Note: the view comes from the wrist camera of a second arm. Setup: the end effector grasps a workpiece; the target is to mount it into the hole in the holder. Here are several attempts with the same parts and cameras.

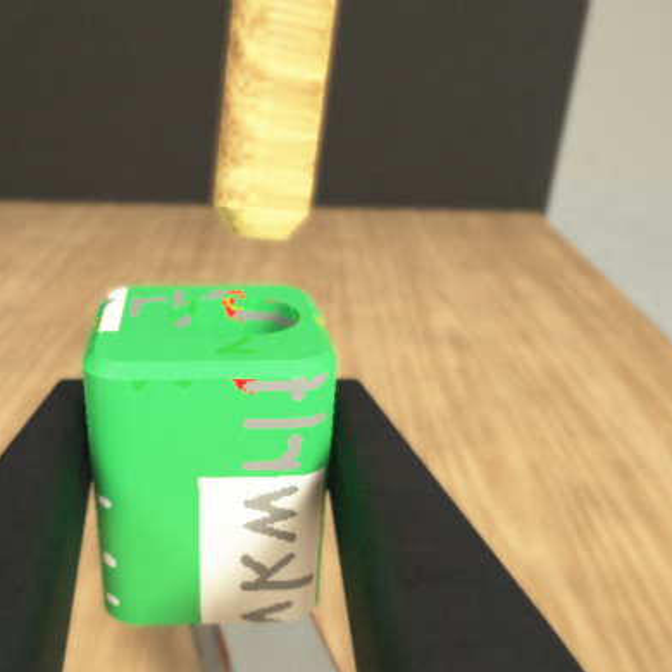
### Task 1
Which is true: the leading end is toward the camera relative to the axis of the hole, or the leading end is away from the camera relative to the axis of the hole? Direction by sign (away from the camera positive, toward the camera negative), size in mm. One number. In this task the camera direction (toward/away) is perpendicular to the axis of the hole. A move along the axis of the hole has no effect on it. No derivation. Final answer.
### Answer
+4.6
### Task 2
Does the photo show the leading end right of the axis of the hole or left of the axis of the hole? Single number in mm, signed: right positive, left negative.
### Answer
+3.3
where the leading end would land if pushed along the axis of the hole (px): x=256, y=305
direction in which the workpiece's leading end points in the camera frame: [-0.10, 0.96, 0.28]
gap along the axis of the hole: 11.1 mm

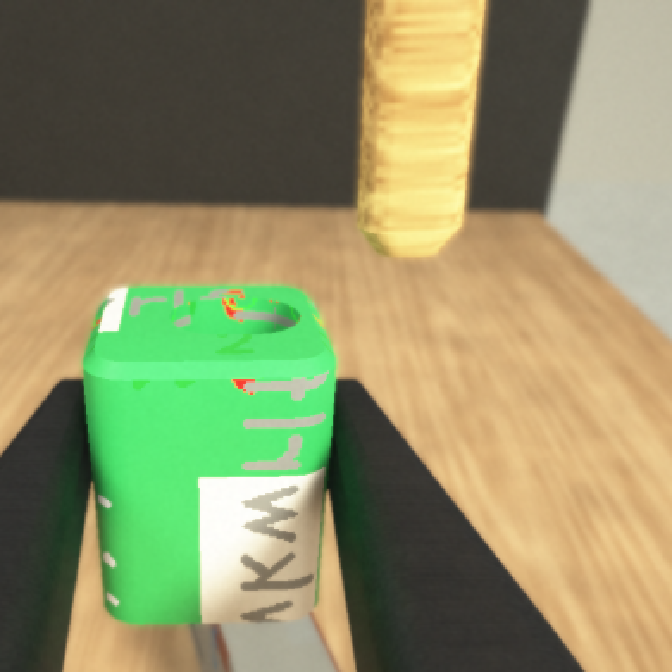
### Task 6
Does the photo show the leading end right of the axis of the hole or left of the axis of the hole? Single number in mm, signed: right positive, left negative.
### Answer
+25.1
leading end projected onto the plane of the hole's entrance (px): x=399, y=317
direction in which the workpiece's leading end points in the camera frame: [0.04, 0.88, 0.47]
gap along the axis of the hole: 10.4 mm

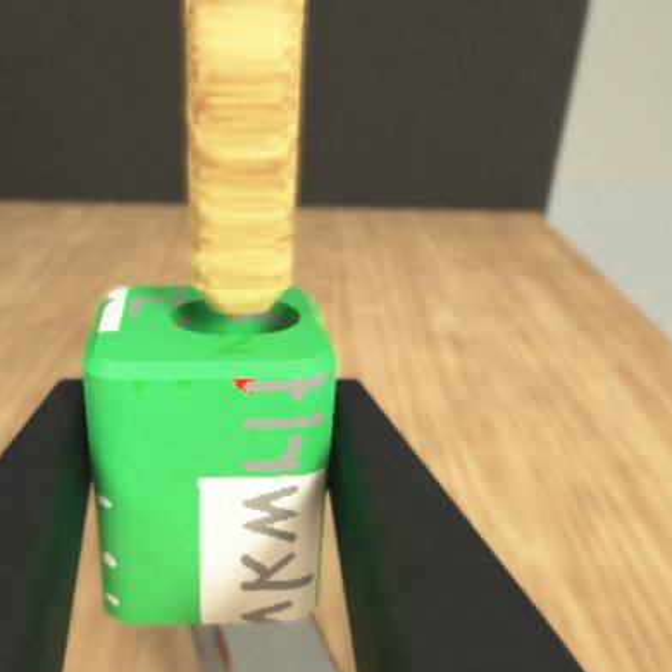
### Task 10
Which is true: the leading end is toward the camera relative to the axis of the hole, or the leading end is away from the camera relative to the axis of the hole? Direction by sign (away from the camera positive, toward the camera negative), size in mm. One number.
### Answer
-2.4
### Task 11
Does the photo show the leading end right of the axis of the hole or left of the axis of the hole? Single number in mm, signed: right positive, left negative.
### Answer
+0.8
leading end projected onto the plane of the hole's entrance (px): x=240, y=321
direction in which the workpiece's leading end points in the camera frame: [0.00, 0.88, 0.47]
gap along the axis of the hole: 2.3 mm

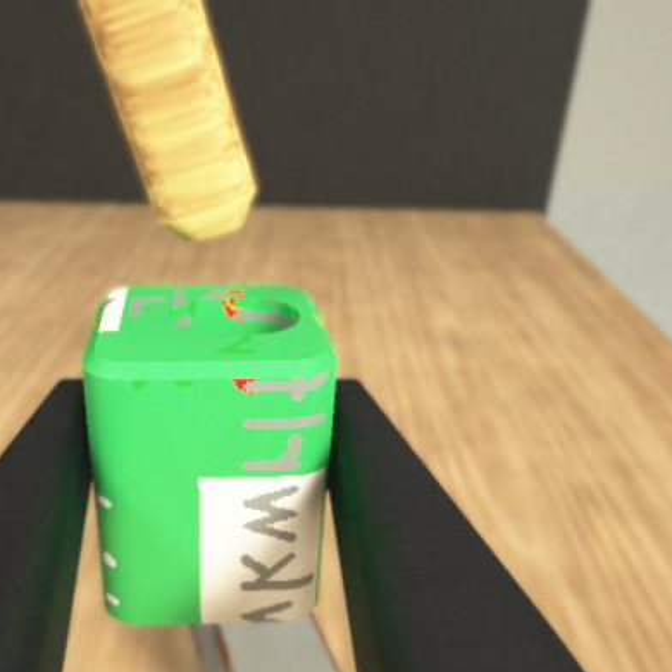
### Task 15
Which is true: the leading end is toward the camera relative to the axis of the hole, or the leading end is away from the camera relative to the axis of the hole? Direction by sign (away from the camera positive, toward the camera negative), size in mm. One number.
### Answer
-0.2
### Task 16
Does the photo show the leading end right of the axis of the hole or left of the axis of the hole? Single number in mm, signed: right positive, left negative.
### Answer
-3.2
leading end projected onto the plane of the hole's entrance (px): x=214, y=315
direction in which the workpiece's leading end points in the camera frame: [0.30, 0.83, 0.47]
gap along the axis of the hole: 13.3 mm
